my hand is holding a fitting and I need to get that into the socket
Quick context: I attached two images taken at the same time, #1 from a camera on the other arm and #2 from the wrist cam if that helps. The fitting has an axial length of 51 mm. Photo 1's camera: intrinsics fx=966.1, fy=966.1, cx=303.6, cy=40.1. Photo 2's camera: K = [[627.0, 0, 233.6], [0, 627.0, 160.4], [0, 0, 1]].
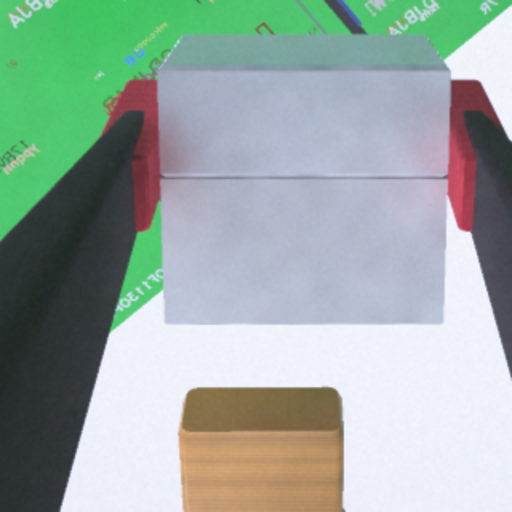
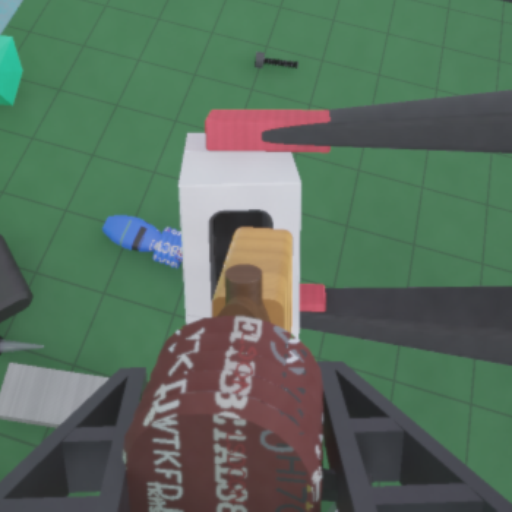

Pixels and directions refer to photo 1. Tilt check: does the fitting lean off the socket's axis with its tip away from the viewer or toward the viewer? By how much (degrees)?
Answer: Toward, 10°

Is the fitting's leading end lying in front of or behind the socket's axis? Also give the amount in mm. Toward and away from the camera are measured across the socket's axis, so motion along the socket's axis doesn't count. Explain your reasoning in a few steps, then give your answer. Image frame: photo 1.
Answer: Photo 1: tip at (261, 408), socket at (304, 287)
Photo 2: tip at (264, 288), socket at (241, 271)
Let g be the gap along the axis, d the offset away from photo 1's camera, and s the offset to the right in photo 1
s ≈ -6.9 mm
In photo 1 it looks 18.9 mm out along the axis: 0.91 g - 0.42 d - 0.01 s = 18.9
In photo 2 it looks 4.1 mm across the axis (right is positive): -1.0 d - 0.06 s = 4.1
Solving: g = 19.0 mm, d = -3.7 mm
So: In front, 3.7 mm

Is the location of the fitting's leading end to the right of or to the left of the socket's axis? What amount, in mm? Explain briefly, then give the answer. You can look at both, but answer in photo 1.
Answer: Tip at (261, 408), socket at (304, 287)
Gap along the axis ≈ 19.0 mm
Pushed straight in, it lands at (260, 298)
Its miss has a component of 43.3 px to the left
Scale that way ≈ 6.25 px/mm
Offset = 43.3 / 6.25 = 6.9 mm
So: Left, 6.9 mm

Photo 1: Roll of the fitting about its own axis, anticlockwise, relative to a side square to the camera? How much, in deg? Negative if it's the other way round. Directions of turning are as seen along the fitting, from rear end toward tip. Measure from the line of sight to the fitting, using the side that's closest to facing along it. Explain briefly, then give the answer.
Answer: Across its tip, its midline runs from (184, 409) to (339, 408)
Square to the camera, that would run from (183, 412) to (338, 404)
So it's rolled about 3° anticlockwise
So: 3
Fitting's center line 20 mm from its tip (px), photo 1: (264, 504)
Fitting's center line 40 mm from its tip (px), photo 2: (233, 448)
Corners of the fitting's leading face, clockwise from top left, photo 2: (236, 227), (292, 229), (291, 345), (239, 342)
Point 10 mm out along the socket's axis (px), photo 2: (243, 295)
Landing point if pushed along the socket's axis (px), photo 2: (258, 243)
